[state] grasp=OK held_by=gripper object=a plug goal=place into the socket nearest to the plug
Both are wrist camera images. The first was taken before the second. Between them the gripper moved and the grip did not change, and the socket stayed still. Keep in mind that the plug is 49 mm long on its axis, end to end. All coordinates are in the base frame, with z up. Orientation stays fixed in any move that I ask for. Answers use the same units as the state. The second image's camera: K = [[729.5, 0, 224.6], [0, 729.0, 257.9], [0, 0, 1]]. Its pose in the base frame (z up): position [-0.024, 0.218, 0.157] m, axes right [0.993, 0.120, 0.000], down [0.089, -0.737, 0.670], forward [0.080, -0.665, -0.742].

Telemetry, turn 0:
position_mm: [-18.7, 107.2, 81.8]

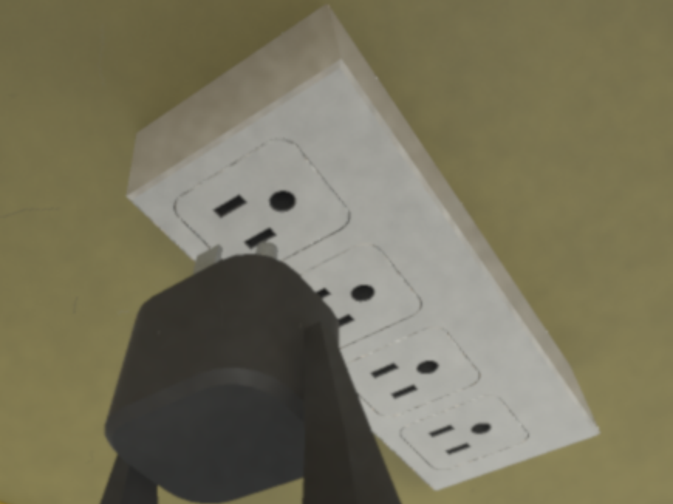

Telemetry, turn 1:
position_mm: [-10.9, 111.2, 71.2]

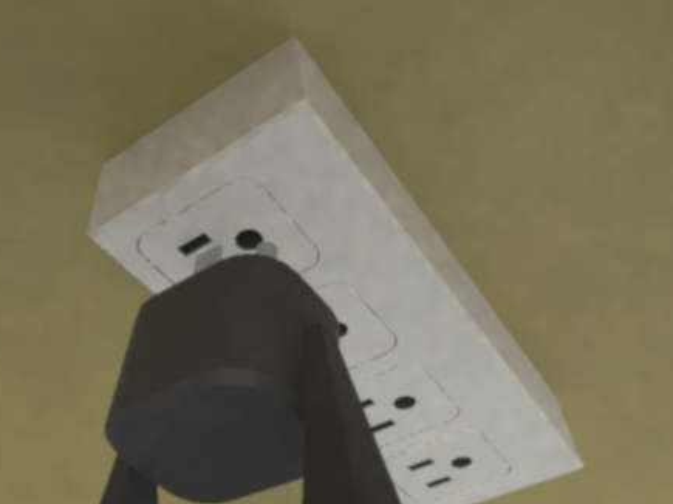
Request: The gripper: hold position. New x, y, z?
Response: [-10.9, 111.2, 71.2]

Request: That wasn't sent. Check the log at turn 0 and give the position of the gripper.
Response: [-18.7, 107.2, 81.8]

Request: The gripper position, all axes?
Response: [-10.9, 111.2, 71.2]
